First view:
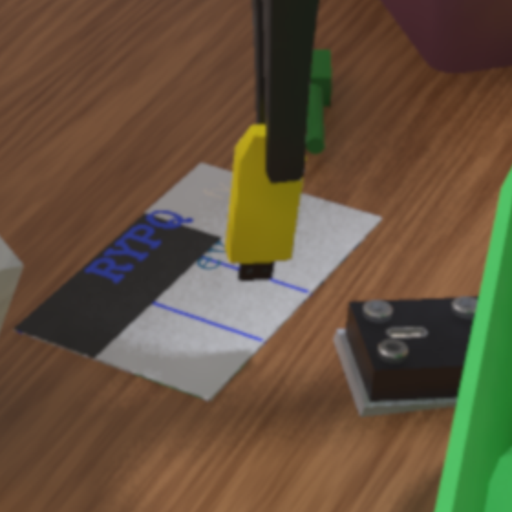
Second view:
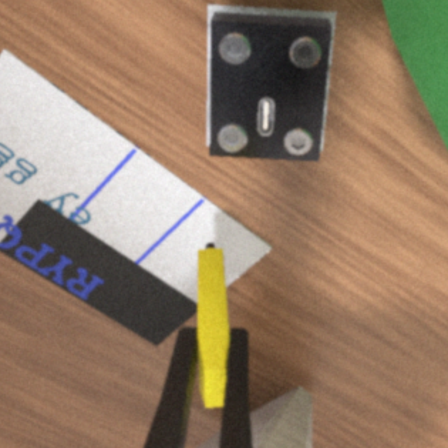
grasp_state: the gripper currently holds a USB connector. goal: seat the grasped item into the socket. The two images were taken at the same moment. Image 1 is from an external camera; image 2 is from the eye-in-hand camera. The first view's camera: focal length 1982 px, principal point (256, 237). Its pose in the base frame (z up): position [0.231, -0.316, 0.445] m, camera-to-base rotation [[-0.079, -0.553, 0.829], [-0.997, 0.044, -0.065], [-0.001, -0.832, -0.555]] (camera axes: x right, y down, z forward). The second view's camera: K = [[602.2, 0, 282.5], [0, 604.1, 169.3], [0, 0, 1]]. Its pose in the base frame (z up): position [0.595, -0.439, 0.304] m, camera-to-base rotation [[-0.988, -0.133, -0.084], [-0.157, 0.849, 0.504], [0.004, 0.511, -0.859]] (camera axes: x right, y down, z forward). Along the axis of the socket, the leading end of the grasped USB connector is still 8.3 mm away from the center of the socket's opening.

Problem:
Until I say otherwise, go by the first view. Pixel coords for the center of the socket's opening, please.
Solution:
(406, 332)

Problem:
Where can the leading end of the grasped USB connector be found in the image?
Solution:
(255, 278)

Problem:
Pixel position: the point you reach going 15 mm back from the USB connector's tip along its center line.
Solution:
(261, 227)

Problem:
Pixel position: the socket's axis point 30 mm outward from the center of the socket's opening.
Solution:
(422, 221)

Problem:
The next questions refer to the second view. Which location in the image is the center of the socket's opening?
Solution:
(265, 117)

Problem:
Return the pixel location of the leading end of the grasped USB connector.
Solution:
(210, 256)

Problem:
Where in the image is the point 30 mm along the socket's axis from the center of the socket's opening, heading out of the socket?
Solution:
(263, 175)

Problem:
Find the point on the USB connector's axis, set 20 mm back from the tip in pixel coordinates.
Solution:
(212, 309)

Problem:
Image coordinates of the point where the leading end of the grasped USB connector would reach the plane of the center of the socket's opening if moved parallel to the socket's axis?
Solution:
(213, 237)

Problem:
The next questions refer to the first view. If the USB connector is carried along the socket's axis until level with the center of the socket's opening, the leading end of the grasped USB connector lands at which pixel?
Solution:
(252, 308)

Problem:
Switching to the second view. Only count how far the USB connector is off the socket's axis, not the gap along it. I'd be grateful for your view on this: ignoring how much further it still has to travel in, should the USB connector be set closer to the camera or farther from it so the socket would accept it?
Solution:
closer

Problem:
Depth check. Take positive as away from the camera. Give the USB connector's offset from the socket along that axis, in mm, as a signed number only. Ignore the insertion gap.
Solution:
+34

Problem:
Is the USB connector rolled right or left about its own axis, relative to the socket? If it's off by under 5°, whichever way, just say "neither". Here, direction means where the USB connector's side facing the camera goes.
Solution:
neither

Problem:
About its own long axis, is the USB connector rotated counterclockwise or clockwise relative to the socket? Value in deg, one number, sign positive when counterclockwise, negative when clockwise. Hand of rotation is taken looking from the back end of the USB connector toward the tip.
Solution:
+1
